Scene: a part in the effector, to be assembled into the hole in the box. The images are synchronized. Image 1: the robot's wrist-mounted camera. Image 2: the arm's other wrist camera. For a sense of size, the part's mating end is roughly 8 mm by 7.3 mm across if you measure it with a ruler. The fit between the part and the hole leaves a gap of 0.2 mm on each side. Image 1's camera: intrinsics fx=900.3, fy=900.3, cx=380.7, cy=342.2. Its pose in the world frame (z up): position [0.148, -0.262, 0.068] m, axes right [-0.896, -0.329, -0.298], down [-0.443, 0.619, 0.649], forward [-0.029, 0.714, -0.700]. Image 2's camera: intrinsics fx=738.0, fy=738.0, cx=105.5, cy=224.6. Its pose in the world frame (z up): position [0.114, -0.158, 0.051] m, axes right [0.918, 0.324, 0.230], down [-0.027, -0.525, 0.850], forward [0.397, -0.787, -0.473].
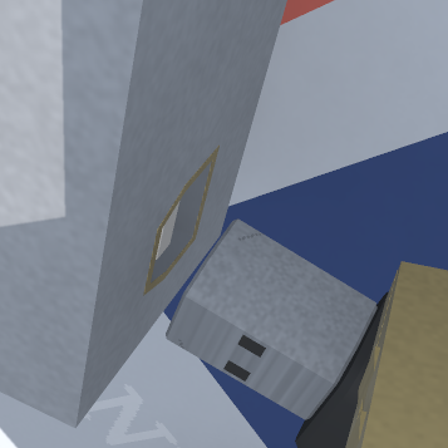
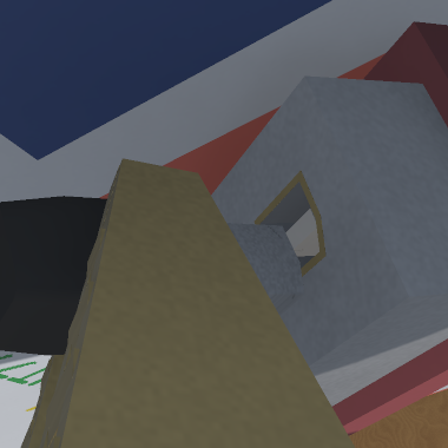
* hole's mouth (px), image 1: (179, 227)
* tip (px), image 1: (196, 281)
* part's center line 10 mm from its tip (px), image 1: (317, 353)
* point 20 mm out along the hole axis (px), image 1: (416, 344)
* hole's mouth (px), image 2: (291, 233)
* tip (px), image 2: (275, 278)
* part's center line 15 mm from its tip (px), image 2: (150, 277)
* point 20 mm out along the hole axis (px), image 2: (119, 240)
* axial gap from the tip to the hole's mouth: 4 mm
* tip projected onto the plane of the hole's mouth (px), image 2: (304, 276)
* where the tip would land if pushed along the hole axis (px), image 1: (150, 259)
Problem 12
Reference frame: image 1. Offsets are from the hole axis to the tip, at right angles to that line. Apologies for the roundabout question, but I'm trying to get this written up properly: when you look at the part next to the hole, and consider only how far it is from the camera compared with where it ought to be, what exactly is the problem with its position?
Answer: It's too close to the camera
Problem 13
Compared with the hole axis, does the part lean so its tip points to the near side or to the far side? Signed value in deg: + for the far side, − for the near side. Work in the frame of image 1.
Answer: -5
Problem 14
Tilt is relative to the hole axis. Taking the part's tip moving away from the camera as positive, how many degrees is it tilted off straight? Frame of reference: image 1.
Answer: -5°
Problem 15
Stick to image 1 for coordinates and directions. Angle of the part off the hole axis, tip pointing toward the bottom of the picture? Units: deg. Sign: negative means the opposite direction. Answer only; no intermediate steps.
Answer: -5
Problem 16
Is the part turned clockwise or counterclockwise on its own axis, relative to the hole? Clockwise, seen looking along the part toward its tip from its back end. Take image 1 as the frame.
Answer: counterclockwise
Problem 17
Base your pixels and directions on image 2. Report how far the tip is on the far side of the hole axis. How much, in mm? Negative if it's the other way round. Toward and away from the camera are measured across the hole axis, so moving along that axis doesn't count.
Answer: -2
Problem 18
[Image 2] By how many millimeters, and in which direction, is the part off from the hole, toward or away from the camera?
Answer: 2 mm toward the camera
